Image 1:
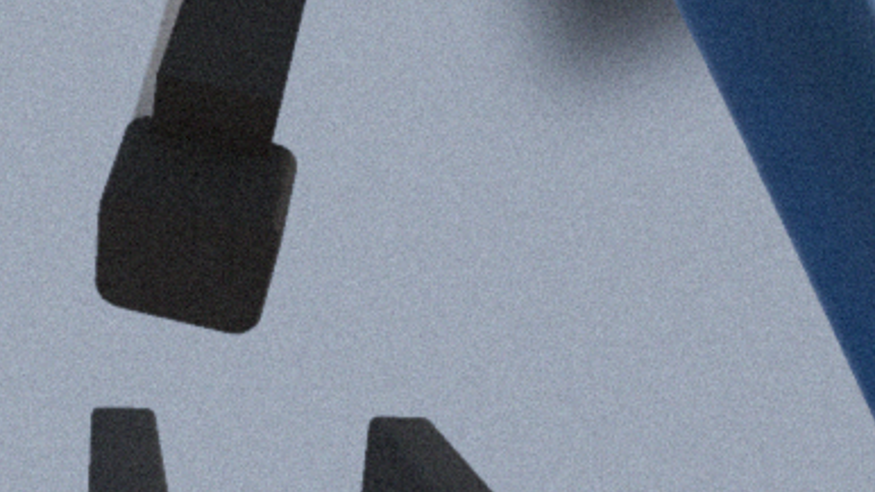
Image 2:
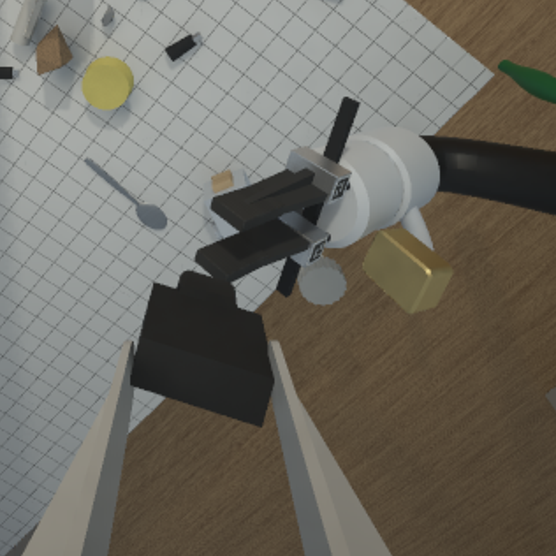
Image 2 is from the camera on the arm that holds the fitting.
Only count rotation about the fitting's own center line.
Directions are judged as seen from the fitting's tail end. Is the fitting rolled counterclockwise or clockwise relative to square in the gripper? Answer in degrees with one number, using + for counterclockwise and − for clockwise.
-17
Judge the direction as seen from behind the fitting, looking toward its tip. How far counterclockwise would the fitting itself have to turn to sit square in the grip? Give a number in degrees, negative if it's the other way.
17
